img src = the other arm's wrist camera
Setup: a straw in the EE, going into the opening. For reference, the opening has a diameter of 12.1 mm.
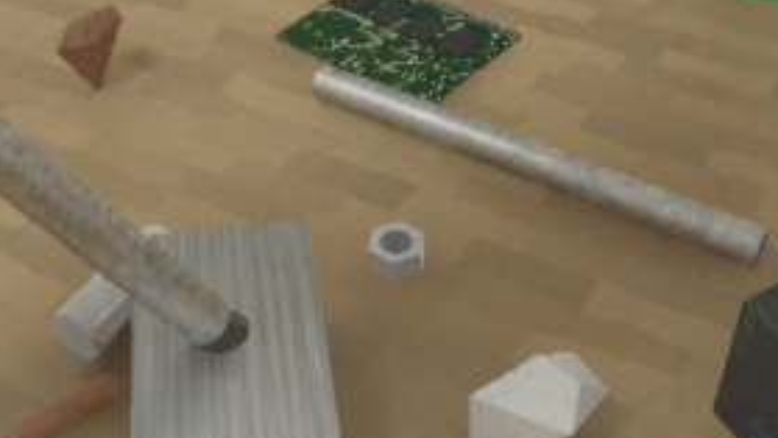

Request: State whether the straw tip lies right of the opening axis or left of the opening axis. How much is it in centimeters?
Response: Left, 0.20 cm

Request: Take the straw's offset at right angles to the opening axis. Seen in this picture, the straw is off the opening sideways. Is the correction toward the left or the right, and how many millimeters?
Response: Toward the right, 2.0 mm

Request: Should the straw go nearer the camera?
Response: No

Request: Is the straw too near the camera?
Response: Yes
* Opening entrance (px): (220, 330)
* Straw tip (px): (208, 321)
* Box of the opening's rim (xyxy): [190, 308, 250, 353]
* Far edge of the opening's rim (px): (216, 309)
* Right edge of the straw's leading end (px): (229, 308)
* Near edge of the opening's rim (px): (224, 353)
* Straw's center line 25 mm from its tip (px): (125, 257)
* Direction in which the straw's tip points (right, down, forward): [0.54, 0.55, 0.63]
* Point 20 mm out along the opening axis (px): (207, 259)
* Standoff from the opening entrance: 0.46 cm
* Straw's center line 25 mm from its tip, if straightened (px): (190, 227)
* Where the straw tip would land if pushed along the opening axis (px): (211, 337)
